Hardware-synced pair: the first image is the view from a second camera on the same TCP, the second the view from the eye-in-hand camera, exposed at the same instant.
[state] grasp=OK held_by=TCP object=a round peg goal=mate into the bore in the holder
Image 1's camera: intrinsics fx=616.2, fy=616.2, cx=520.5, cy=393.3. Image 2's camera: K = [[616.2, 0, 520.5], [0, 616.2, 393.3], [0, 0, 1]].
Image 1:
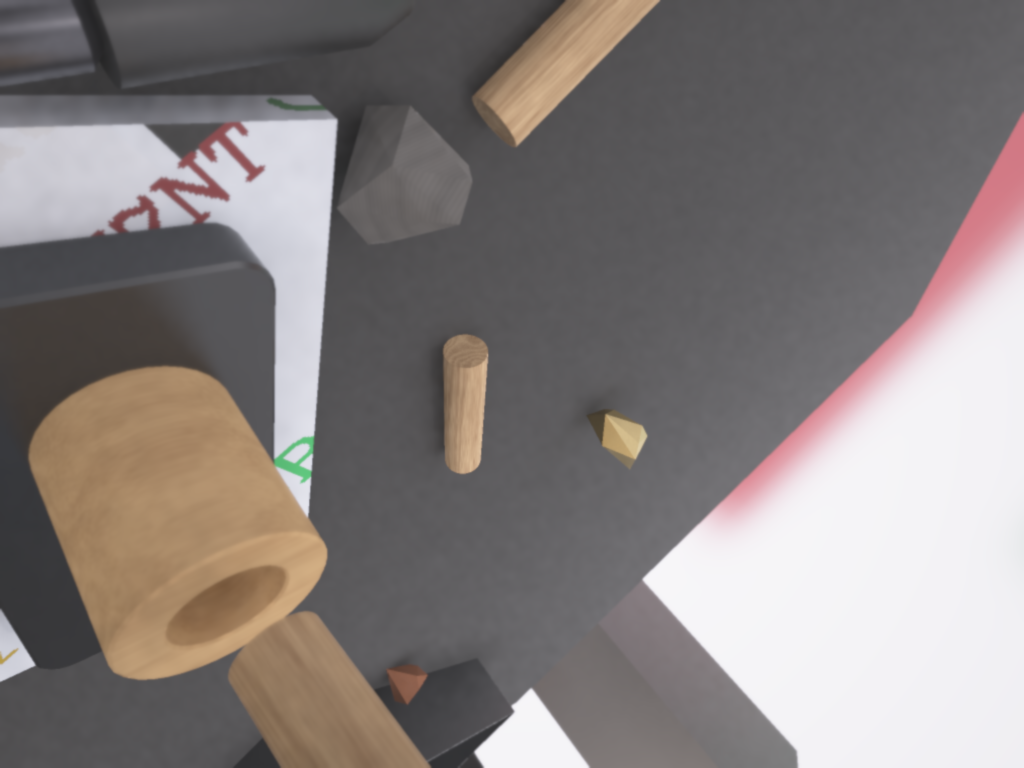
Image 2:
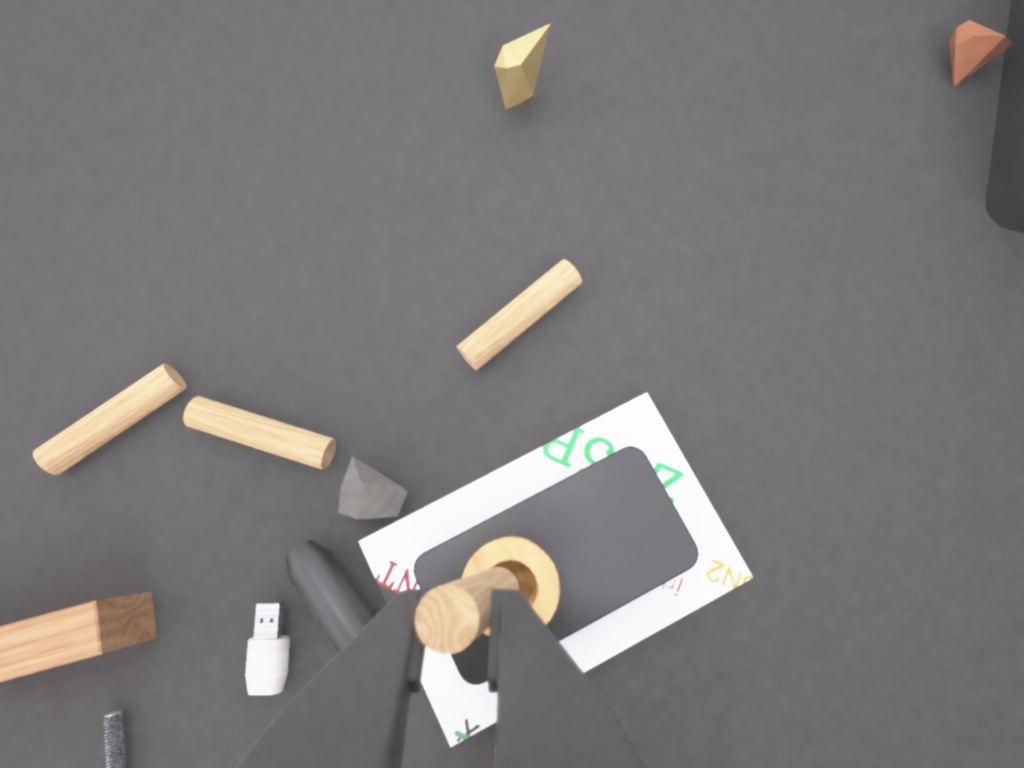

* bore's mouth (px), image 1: (230, 607)
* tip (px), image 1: (276, 649)
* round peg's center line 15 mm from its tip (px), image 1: (341, 746)
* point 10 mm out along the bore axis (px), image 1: (263, 670)
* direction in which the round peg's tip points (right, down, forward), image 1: [-0.69, -0.55, 0.47]
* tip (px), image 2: (497, 590)
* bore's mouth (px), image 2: (510, 588)
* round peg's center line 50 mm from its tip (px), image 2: (453, 615)
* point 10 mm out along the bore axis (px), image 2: (509, 592)
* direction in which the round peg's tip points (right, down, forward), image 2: [0.13, 0.21, 0.97]
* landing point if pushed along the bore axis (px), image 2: (498, 586)
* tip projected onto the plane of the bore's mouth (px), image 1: (244, 590)
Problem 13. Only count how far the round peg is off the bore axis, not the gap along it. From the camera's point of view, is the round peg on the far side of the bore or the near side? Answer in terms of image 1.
The near side
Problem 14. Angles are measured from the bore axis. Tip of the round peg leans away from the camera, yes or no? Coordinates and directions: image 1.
Yes
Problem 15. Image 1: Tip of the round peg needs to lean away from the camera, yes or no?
No
